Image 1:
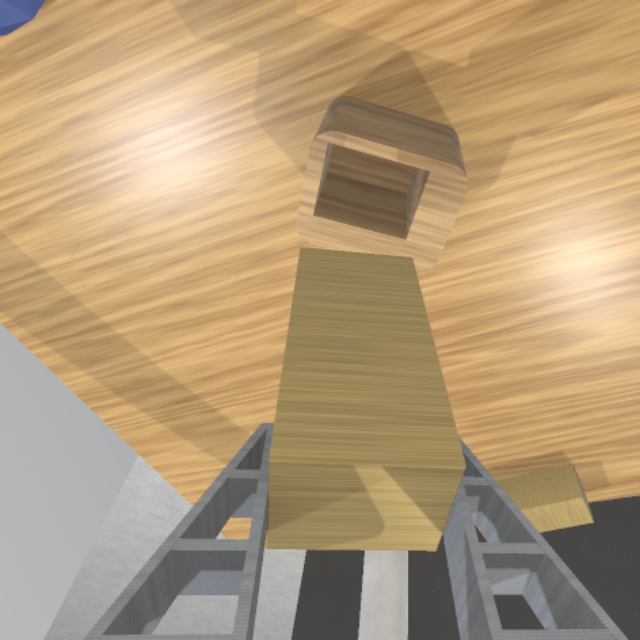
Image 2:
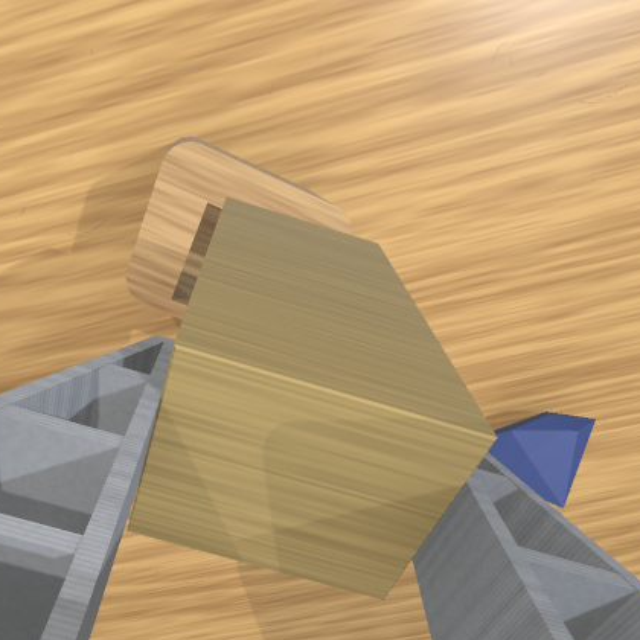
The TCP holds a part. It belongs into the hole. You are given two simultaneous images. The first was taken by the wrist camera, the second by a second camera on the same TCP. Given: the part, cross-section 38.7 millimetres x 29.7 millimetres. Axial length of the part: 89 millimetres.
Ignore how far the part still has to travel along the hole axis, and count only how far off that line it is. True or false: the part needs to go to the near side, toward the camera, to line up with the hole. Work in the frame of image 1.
True
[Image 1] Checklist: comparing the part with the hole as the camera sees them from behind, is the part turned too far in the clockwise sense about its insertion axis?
No
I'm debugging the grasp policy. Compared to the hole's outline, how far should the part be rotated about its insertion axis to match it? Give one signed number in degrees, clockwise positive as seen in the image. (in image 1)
7°
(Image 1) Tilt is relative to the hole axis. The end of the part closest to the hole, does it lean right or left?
It leans left.
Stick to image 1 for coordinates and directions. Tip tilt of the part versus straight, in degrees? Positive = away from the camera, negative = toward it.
+5°
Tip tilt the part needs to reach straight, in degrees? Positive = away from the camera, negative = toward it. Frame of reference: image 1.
-5°
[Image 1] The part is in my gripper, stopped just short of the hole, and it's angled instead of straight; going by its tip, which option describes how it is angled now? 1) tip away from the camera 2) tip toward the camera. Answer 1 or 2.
1
